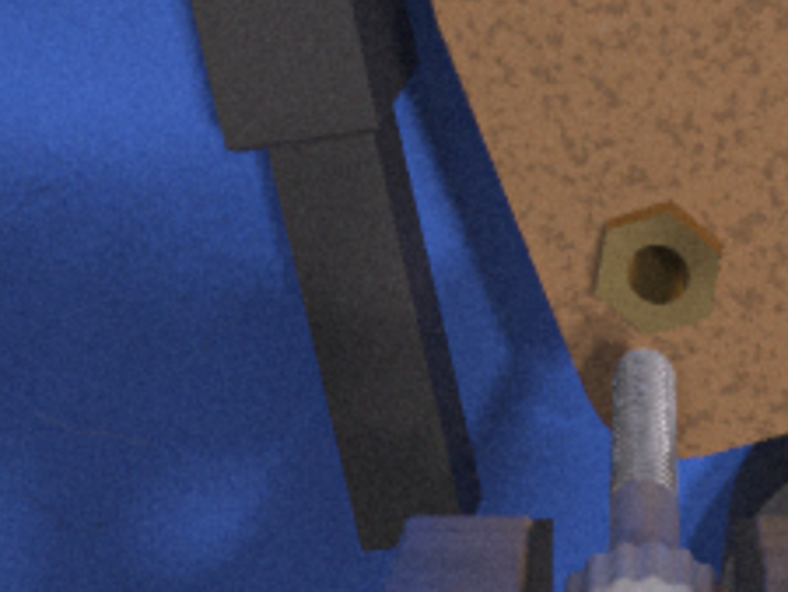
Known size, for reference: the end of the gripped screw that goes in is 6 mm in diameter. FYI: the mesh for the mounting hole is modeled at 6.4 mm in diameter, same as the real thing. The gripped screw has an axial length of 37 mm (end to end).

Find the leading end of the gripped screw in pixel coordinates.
[643, 375]

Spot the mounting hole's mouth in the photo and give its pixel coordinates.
[657, 274]

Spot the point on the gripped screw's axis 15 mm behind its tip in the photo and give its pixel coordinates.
[643, 475]

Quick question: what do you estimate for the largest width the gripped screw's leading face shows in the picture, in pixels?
60 px

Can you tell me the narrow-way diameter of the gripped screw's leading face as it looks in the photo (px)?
57 px

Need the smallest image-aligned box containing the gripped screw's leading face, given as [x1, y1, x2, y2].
[613, 347, 674, 404]

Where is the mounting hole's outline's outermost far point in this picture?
[651, 303]

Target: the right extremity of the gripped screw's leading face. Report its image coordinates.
[673, 381]

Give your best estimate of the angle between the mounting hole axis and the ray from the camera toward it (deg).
29°

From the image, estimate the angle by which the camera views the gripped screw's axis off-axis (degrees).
32°

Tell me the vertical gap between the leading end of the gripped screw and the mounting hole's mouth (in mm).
10.3 mm

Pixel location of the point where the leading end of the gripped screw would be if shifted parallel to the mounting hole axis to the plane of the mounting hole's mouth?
[656, 317]

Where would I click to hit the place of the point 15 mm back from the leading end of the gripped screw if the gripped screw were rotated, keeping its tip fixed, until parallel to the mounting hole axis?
[622, 473]

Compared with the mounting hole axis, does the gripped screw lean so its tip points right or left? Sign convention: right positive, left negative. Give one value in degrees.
-7

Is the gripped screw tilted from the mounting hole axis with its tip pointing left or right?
left

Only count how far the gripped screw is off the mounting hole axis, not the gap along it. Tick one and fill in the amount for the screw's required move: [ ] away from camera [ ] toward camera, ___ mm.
Toward camera, 4.6 mm
